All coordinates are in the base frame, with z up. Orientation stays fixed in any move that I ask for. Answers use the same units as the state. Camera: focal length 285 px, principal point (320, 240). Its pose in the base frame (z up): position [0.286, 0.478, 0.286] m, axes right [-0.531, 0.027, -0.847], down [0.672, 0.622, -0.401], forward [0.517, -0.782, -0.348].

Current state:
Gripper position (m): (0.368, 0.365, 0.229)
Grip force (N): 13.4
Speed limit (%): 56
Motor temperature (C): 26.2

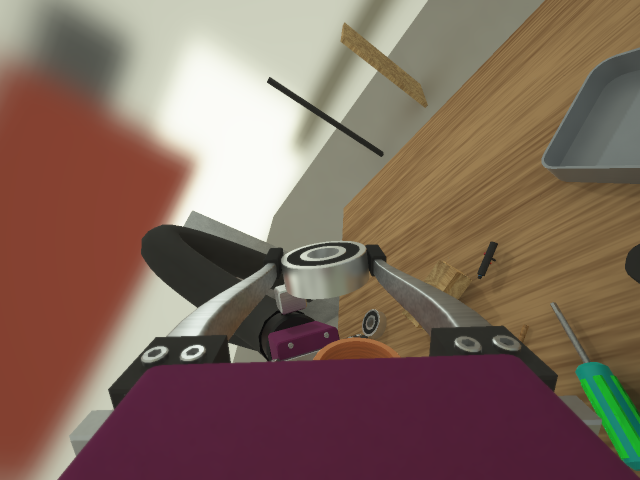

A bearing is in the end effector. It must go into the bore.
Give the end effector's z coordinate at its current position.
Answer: 0.229 m

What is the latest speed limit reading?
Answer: 56%

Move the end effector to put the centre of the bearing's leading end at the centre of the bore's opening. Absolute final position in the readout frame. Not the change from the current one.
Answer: (0.399, 0.385, 0.190)
